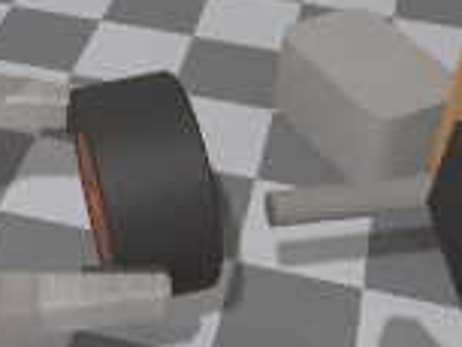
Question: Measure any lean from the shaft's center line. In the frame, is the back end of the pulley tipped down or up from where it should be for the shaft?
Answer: down
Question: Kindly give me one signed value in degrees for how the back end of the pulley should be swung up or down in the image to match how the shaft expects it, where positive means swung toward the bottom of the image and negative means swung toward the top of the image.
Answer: -7°
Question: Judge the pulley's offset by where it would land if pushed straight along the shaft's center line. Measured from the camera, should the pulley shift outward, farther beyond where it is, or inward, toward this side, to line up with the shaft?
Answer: Inward
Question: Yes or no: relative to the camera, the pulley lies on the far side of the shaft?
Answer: Yes
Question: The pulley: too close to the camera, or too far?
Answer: Too far
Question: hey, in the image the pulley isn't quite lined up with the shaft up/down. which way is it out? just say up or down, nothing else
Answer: up
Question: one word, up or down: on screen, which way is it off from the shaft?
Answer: up
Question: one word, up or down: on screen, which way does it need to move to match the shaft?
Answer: down
